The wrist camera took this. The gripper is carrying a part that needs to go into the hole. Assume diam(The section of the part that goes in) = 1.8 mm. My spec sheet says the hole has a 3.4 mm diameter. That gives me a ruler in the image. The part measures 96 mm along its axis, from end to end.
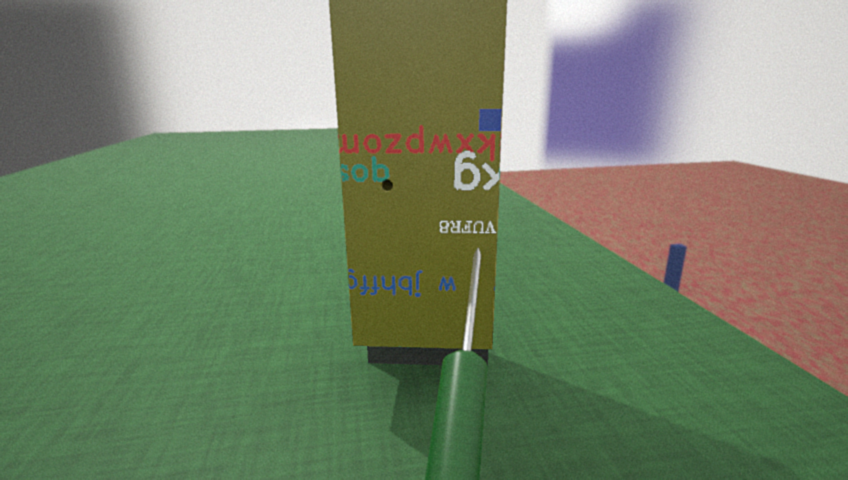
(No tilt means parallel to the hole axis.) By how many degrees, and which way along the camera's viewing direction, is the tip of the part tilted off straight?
23° toward the camera
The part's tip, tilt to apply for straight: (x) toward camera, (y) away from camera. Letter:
y
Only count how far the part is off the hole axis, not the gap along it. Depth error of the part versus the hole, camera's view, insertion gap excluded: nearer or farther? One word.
farther
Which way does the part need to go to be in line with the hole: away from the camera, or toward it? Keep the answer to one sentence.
It needs to go toward the camera.
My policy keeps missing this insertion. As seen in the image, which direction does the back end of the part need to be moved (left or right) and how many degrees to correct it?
Right, 2 degrees
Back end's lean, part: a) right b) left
b
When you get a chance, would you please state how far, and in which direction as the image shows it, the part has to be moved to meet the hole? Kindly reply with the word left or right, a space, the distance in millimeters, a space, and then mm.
left 28.4 mm
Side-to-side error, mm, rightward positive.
28.4 mm
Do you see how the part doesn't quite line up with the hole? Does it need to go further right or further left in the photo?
It needs to go further left.
